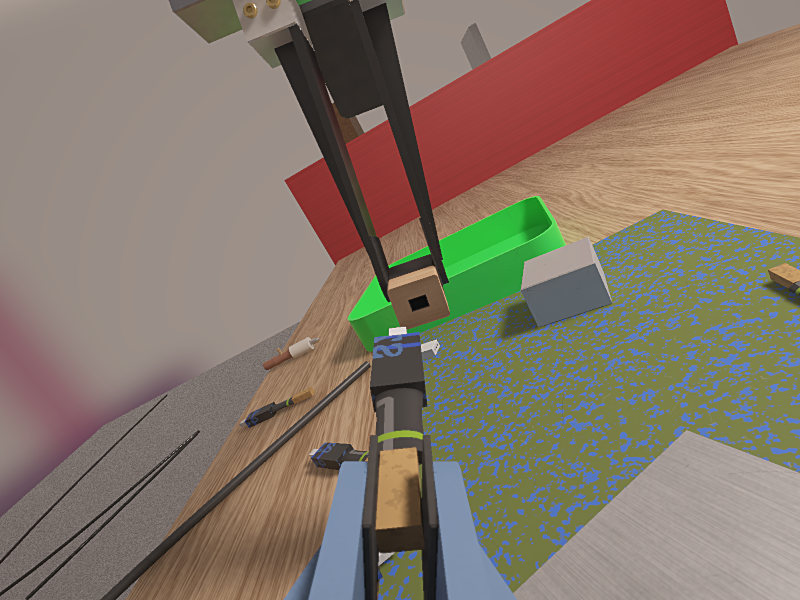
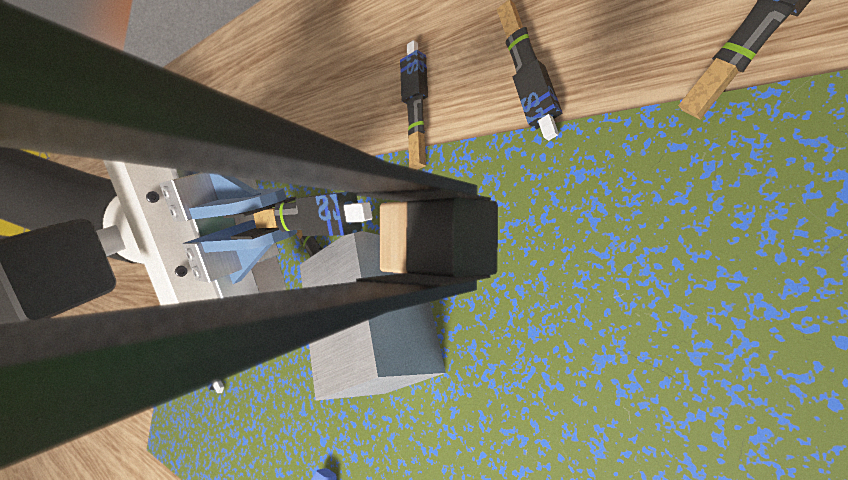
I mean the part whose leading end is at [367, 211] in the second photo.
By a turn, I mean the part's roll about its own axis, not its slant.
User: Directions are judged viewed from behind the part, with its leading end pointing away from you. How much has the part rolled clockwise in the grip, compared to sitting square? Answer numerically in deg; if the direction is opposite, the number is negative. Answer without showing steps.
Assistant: -7
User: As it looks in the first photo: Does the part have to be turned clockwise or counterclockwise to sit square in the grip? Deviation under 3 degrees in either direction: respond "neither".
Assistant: clockwise
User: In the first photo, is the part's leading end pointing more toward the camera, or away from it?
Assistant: away
